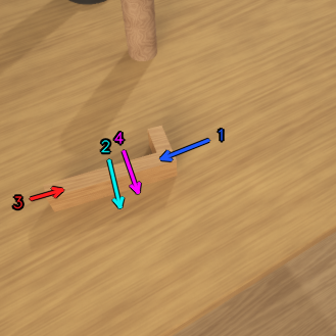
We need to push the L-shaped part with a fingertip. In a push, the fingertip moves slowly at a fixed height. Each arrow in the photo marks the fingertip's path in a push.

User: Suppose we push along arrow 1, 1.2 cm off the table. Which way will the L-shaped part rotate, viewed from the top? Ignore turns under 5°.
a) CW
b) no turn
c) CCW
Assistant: b

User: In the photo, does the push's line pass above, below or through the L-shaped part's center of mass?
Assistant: Through it

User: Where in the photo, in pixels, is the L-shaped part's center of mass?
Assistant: (123, 173)

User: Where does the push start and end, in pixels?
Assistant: From (208, 140) to (161, 158)
